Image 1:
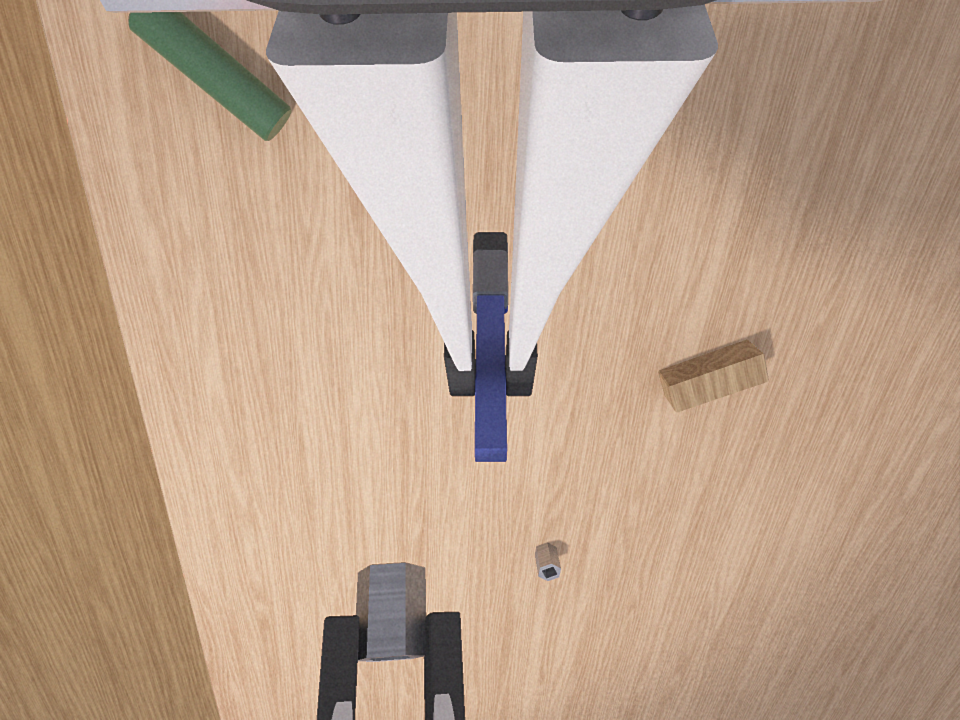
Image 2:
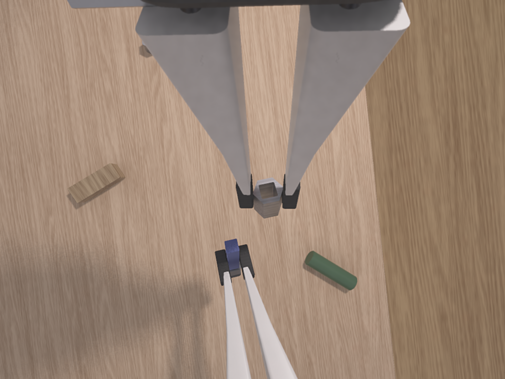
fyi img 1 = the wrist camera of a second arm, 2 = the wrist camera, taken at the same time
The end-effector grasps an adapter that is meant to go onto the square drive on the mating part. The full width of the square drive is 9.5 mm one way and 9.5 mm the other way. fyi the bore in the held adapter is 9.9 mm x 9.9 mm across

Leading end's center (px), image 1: [391, 569]
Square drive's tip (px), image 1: [490, 455]
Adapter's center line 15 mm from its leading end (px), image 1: [390, 627]
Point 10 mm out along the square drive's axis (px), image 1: [490, 488]
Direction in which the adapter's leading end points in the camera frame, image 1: [-0.07, -0.85, 0.53]
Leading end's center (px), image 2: [267, 206]
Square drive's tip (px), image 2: [231, 245]
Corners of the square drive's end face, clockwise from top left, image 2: [224, 241], [236, 238], [239, 250], [226, 253]
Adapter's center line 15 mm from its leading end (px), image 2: [268, 195]
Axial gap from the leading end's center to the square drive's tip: 29.1 mm
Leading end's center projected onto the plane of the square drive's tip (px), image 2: [264, 221]
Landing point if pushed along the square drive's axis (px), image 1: [401, 472]
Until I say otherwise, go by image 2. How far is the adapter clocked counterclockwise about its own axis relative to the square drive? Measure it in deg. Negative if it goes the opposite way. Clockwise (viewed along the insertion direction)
-1.6
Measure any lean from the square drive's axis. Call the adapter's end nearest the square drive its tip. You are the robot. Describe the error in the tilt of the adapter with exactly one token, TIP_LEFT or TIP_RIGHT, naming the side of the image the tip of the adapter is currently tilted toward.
TIP_RIGHT
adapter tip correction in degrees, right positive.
-5.1
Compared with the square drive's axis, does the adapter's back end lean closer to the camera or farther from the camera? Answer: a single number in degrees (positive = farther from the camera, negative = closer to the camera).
1.0
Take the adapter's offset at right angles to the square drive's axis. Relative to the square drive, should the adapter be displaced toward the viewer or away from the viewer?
Toward the viewer
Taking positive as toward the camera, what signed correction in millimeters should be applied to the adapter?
+21.1 mm
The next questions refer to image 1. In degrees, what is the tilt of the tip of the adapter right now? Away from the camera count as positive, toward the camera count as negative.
-2.2°
